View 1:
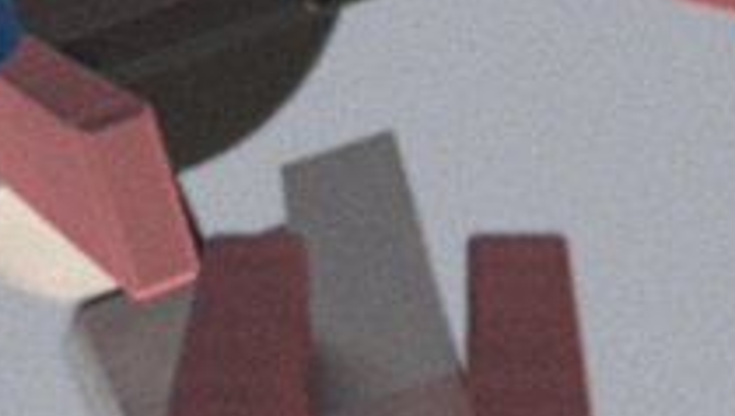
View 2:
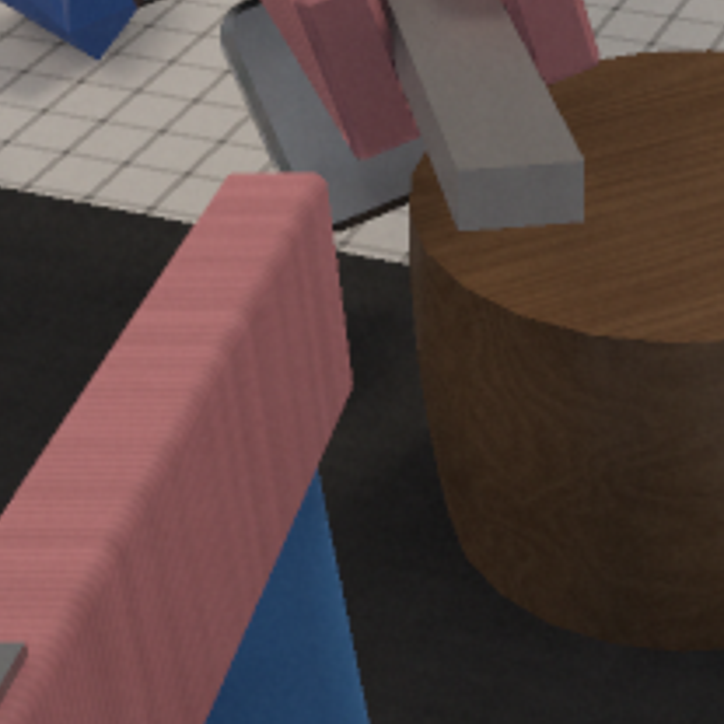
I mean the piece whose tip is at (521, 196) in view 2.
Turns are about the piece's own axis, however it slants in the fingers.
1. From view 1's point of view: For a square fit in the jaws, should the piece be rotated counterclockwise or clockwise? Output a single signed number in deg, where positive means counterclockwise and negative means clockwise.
-18

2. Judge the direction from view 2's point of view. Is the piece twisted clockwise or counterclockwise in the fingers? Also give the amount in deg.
18° clockwise

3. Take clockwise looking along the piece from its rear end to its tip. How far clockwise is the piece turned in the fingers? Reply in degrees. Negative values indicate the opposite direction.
-18
